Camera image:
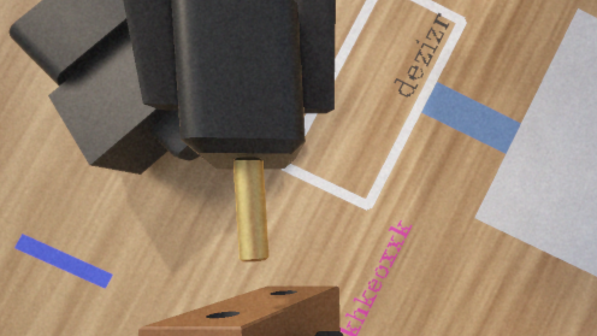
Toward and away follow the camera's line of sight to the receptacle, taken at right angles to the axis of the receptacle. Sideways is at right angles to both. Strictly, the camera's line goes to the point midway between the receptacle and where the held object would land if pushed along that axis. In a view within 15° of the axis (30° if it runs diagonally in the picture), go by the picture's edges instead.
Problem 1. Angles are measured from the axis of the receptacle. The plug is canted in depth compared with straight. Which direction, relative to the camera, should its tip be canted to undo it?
Away from the camera
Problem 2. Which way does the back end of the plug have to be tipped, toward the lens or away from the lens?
Toward the lens
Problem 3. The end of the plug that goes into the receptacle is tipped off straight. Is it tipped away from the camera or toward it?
toward
